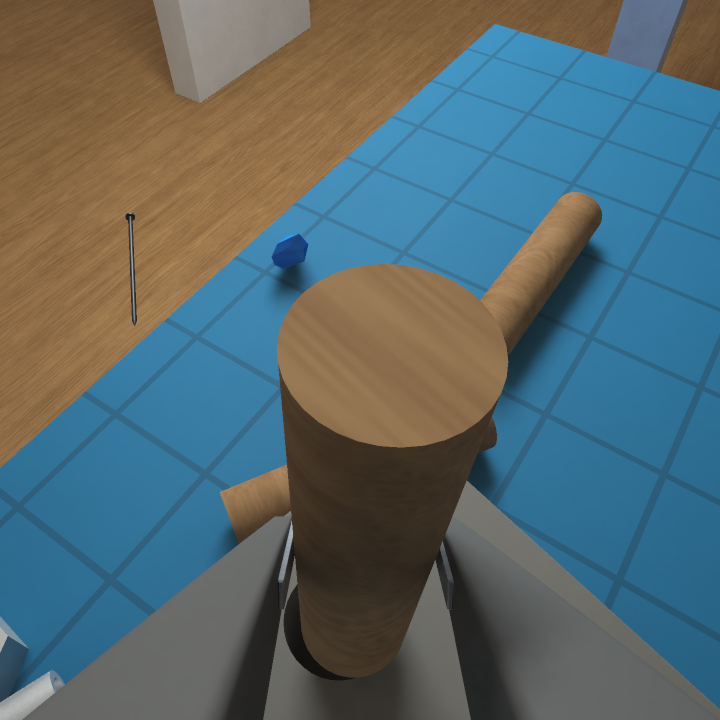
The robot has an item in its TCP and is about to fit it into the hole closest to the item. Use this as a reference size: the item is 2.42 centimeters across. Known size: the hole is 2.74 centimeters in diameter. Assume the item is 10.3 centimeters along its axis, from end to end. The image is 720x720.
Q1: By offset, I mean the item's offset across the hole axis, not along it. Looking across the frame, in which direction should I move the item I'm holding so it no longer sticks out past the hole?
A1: To the left.
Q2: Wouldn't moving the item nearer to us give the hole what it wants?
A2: No
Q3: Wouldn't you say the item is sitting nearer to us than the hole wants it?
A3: Yes
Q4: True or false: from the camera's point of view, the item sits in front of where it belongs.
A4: True
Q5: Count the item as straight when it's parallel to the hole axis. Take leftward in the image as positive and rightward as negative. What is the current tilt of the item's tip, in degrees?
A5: 3°
